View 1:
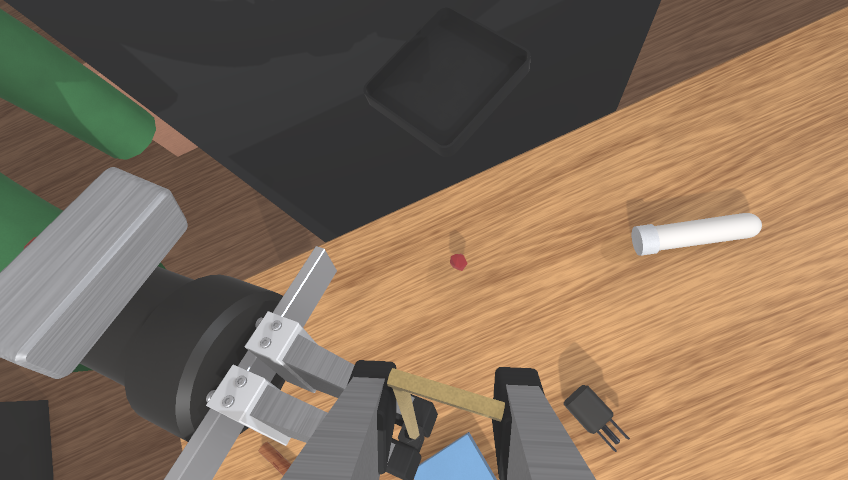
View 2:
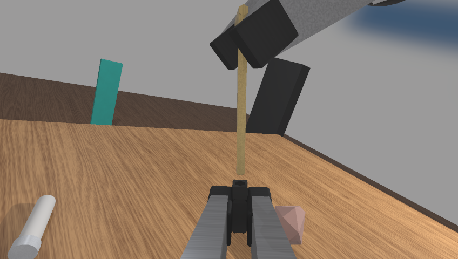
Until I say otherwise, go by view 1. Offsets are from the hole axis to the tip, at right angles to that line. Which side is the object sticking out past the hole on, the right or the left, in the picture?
right
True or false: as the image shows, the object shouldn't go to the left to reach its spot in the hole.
False
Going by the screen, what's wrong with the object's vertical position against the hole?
It's low
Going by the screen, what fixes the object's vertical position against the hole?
Bring it higher
